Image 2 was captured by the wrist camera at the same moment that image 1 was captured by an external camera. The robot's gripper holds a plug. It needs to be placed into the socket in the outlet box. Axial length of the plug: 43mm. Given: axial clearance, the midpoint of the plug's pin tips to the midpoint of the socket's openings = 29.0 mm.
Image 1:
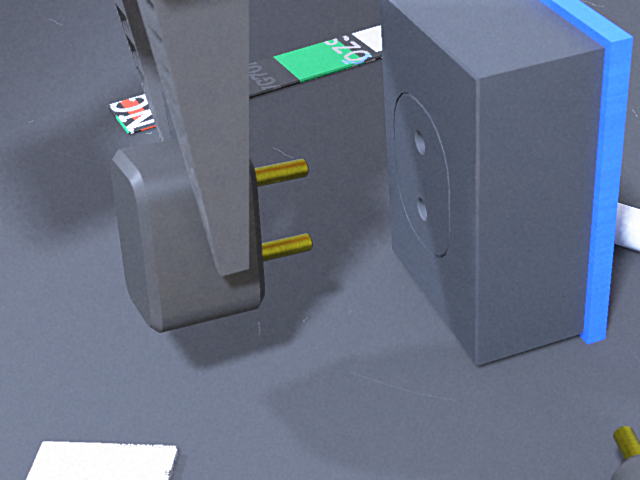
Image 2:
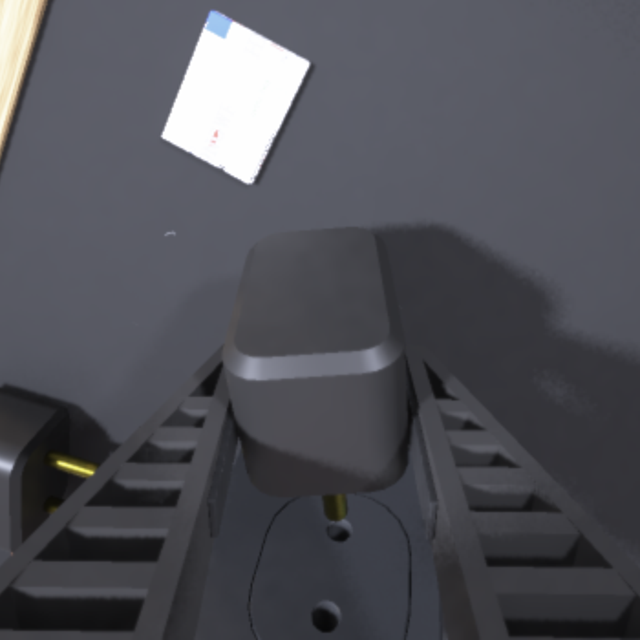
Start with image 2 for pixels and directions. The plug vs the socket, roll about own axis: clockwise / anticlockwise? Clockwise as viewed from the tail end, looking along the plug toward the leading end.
anticlockwise
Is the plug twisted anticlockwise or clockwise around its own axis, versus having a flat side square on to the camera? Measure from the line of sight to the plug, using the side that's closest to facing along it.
clockwise
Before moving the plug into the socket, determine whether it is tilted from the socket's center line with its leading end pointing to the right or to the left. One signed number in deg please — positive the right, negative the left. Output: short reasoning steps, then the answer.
Leading end at (335, 465)
30 mm back along its center line: (321, 344)
If it were straight, that would be at (337, 334)
The difference has a component of 16.4 px to the left
At about 5.74 px/mm, that's 16.4 / 5.74 = 2.9 mm
Its tail end leans asin(2.9 / 30) = 6° that way, so its leading end points to the right
=> 6
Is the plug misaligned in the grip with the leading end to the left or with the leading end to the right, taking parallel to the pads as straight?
right
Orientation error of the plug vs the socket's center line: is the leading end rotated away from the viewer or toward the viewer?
away
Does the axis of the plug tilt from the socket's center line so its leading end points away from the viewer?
yes
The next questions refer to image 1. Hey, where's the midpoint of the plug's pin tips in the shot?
(308, 205)
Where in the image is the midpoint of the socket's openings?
(420, 176)
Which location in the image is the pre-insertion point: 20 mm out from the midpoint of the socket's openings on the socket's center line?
(343, 196)
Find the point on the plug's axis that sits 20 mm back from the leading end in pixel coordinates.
(228, 222)
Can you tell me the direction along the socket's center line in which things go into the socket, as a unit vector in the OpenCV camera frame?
[0.94, -0.25, 0.23]
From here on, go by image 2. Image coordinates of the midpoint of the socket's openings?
(333, 569)
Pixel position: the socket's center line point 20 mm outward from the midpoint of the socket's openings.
(334, 499)
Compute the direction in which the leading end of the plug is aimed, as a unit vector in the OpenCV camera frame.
[0.09, 0.90, 0.42]
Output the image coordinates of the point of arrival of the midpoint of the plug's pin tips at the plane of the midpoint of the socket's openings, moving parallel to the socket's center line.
(333, 571)
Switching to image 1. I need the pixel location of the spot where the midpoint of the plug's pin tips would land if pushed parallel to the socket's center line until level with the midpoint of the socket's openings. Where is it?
(420, 175)
